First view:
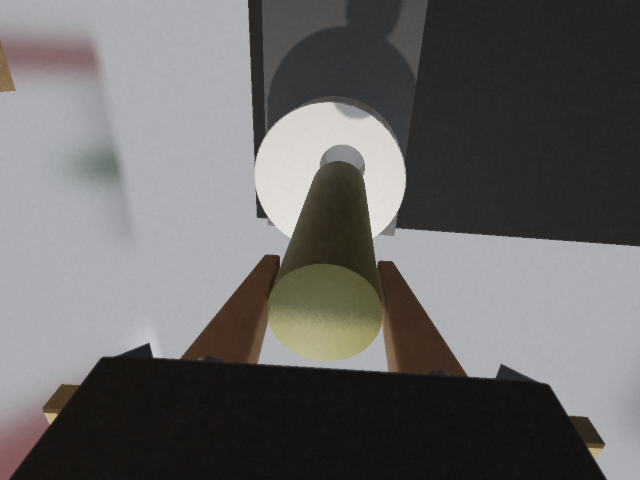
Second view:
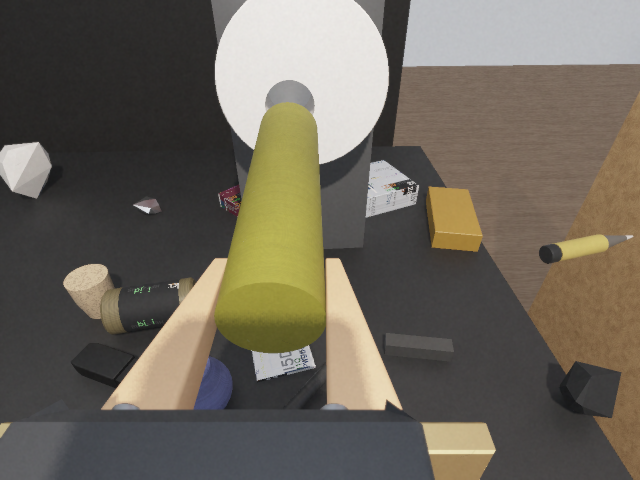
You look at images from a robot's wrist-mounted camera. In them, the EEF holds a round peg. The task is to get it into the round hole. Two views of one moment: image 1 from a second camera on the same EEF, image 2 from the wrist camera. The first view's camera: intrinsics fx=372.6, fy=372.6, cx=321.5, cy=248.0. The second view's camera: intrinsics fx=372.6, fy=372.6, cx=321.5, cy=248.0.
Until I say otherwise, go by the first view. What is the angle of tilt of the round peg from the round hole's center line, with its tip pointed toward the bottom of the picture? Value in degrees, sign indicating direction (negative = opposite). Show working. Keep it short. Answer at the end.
Tip at (338, 187)
50 mm back along its center line: (335, 215)
If it were straight, that would be at (330, 219)
The difference has a component of 3.7 px toward the top of the picture
At about 1.95 px/mm, that's 3.7 / 1.95 = 1.9 mm
Its tail end leans asin(1.9 / 50) = 2° that way, so its tip points toward the bottom of the picture
=> 2
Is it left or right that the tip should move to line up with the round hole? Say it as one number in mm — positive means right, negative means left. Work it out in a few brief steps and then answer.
Tip at (338, 187), round hole at (342, 167)
Gap along the axis ≈ 45.4 mm
Pushed straight in, it lands at (343, 168)
Its miss has a component of 1.2 px right
Scale that way ≈ 1.41 px/mm
Offset = 1.2 / 1.41 = 0.9 mm
=> -0.9
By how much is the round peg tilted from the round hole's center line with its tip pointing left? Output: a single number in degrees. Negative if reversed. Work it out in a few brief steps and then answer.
Tip at (338, 187)
50 mm back along its center line: (335, 215)
If it were straight, that would be at (330, 219)
The difference has a component of 4.9 px right
At about 2.08 px/mm, that's 4.9 / 2.08 = 2.4 mm
Its tail end leans asin(2.4 / 50) = 3° that way, so its tip points left
=> 3
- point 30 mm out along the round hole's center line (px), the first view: (338, 179)
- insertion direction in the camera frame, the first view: [0.12, -0.45, 0.89]
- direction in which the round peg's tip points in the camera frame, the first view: [0.07, -0.41, 0.91]
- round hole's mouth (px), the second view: (290, 106)
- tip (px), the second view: (288, 131)
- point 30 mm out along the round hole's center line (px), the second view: (290, 122)
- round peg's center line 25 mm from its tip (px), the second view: (287, 151)
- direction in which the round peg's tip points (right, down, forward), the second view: [-0.03, -0.65, 0.76]
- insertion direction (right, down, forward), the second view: [-0.07, -0.62, 0.78]
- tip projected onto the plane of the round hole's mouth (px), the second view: (288, 105)
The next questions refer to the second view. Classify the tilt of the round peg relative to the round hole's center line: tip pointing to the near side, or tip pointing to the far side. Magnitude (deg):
near side, 2°
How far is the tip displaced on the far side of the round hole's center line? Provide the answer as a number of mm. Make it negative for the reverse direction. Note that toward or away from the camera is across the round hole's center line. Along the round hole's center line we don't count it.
-0.5
